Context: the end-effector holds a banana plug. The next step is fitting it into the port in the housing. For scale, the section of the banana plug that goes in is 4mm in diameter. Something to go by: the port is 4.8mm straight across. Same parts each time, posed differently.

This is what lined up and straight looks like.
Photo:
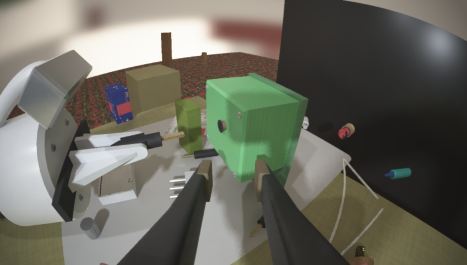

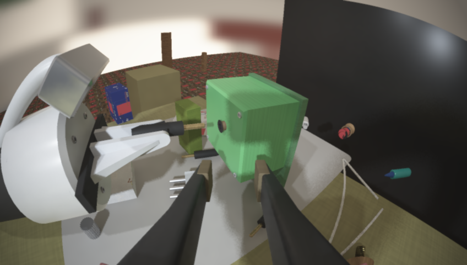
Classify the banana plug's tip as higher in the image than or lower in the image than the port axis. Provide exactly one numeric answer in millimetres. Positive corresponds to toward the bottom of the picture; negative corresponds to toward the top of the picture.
-3.2

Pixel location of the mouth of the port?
(220, 126)

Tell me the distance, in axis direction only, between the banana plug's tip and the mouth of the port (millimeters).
12.2

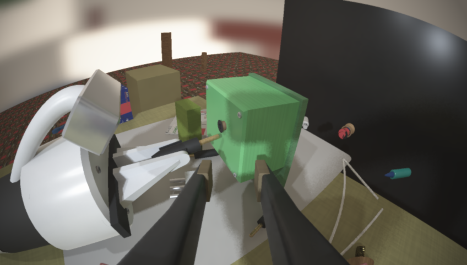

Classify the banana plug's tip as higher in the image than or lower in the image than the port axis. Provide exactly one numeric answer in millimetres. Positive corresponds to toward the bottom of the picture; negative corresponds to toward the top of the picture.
7.3

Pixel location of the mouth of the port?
(220, 126)

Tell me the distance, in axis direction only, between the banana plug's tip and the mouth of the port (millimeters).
1.6
